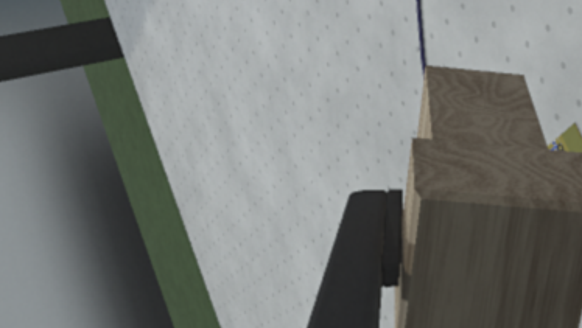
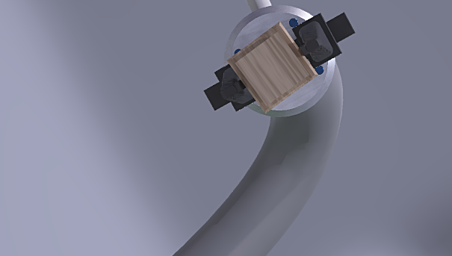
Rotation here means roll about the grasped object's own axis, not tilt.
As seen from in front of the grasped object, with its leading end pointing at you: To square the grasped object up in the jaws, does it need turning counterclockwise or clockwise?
clockwise
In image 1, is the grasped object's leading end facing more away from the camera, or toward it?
away
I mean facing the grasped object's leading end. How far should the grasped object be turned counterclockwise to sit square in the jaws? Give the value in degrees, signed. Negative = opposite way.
-7
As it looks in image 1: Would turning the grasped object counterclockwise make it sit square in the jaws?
yes
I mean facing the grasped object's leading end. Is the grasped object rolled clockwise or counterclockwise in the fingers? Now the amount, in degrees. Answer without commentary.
7 deg counterclockwise
